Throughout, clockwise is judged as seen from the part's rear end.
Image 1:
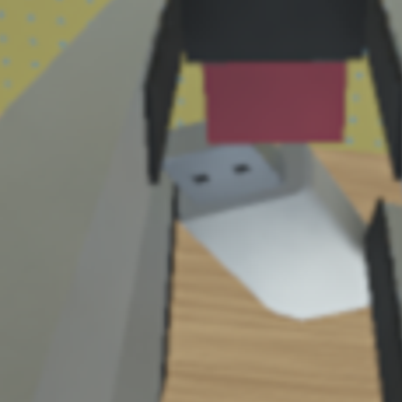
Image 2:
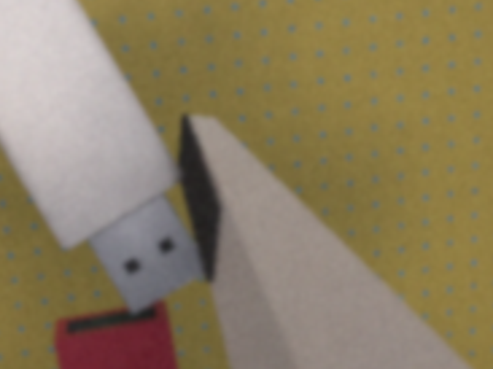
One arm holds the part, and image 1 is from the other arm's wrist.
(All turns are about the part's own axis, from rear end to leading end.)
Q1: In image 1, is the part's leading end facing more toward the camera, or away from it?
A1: Toward
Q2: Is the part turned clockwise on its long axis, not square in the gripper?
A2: Yes
